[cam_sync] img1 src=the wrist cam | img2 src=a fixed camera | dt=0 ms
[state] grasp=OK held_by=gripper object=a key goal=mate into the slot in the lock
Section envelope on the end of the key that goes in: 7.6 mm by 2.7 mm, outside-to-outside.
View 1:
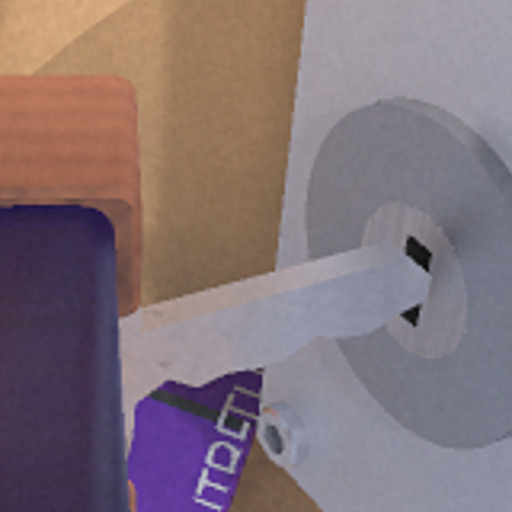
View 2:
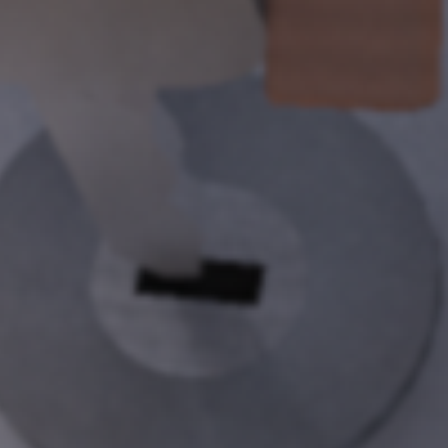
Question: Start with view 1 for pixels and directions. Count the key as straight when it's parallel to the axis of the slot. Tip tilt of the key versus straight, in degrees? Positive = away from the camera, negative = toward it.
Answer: +2°
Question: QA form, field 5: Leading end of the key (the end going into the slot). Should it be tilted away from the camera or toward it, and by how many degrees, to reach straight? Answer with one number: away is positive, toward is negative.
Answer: -2°
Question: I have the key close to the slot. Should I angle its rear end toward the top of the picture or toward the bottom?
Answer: Bottom
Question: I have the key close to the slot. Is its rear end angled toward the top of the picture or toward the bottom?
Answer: Top
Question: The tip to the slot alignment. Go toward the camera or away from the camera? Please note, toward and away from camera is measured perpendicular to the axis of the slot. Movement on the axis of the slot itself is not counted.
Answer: away
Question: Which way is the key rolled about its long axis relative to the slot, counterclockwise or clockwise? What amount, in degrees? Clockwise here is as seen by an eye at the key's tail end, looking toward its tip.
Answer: counterclockwise, 3 deg
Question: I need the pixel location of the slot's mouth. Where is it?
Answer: [412, 281]
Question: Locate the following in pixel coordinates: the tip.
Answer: [418, 279]
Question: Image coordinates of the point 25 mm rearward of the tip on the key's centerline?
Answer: [157, 357]
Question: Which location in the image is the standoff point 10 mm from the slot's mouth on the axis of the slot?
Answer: [315, 318]
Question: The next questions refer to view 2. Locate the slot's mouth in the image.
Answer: [200, 279]
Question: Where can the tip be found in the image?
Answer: [183, 256]
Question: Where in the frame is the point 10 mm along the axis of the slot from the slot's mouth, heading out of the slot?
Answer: [178, 209]
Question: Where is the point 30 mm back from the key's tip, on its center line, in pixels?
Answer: [78, 40]
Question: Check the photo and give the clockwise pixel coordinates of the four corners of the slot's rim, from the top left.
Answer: [141, 251], [267, 264], [259, 308], [133, 295]
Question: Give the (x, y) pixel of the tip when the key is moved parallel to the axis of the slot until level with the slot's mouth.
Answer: [184, 260]
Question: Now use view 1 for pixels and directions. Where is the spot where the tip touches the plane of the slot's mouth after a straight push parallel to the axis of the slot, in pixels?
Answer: [424, 277]
